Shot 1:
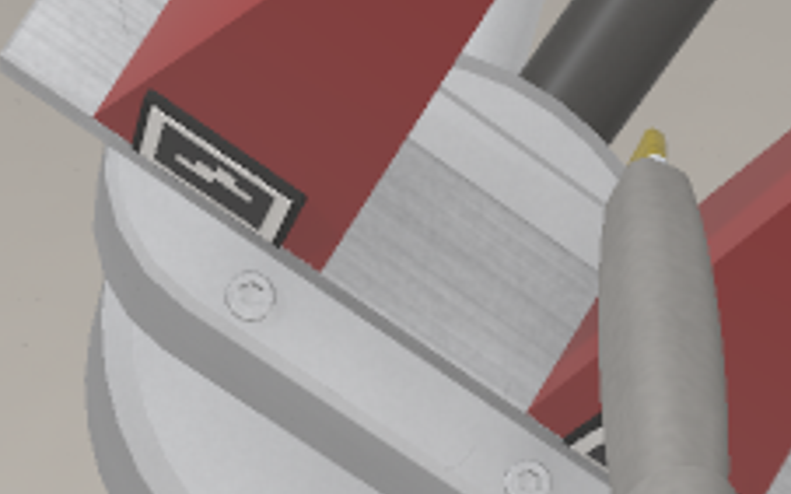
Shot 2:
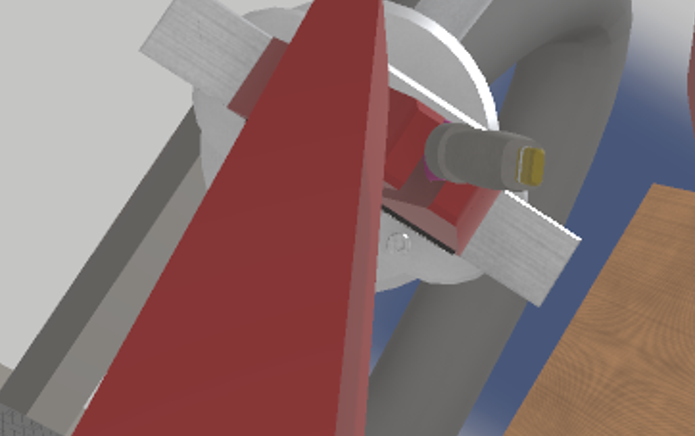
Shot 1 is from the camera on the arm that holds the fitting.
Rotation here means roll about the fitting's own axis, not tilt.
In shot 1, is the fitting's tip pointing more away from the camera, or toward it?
away

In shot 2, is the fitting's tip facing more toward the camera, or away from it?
toward

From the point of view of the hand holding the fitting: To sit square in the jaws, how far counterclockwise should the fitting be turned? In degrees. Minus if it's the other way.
27
